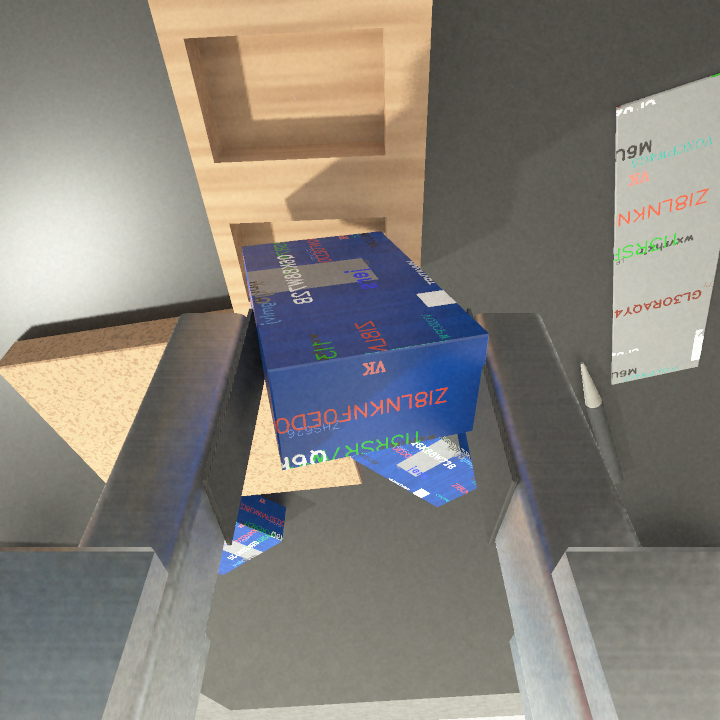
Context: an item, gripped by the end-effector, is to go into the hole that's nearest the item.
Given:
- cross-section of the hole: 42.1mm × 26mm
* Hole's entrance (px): (312, 262)
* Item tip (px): (315, 275)
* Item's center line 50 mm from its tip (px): (366, 370)
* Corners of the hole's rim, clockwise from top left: (229, 223), (386, 217), (386, 296), (248, 302)
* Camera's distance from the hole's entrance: 14.3 cm
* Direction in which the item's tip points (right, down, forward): [-0.26, -0.50, 0.83]
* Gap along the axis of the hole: 7.8 mm
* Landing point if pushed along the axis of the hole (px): (317, 260)
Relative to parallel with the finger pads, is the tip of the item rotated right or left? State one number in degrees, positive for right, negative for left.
-15
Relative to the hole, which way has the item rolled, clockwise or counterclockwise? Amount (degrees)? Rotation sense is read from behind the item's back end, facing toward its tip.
Clockwise, 3°
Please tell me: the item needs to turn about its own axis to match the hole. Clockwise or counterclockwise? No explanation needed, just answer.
Counterclockwise
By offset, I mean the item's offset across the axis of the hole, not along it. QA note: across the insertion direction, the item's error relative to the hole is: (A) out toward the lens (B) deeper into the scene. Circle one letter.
A
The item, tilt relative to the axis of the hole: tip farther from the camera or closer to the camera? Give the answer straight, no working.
Farther
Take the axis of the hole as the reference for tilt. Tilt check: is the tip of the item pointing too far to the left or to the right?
left
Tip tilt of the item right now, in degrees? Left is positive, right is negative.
+13°
